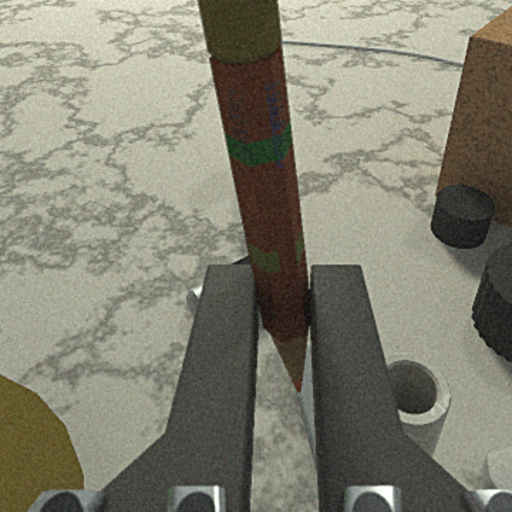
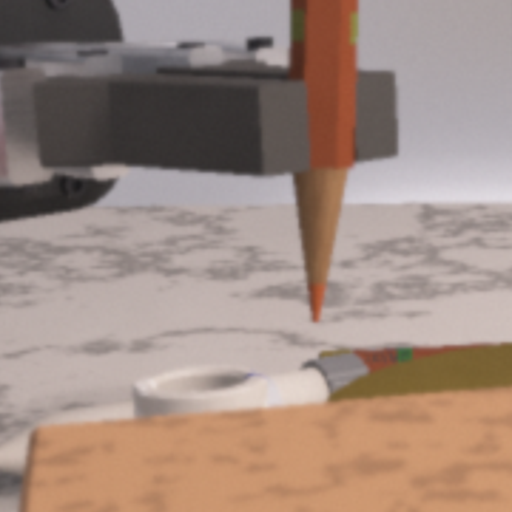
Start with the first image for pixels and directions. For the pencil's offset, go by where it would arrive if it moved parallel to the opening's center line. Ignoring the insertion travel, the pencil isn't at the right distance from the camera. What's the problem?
It's too close to the camera.
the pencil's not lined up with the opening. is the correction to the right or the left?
to the right
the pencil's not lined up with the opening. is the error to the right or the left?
to the left
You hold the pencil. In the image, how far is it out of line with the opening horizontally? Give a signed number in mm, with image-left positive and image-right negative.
+23.7 mm
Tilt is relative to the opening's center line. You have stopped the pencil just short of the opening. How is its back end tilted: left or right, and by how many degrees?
Left, 6°
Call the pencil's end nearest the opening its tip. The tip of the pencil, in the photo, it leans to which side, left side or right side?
right
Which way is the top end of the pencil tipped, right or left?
It's tipped left.
